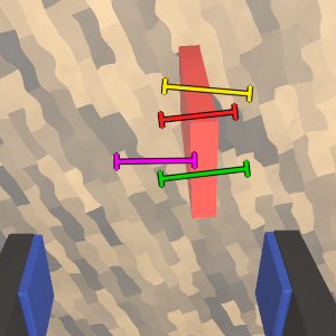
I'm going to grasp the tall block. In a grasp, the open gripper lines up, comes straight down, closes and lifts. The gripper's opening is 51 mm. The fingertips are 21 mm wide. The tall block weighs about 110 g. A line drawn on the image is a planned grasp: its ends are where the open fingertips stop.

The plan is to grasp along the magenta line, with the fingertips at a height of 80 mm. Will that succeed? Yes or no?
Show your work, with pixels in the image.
Open fingertips: (116, 161) and (194, 160)
Way in: a finger hits the tall block at (200, 178).
Answer: No
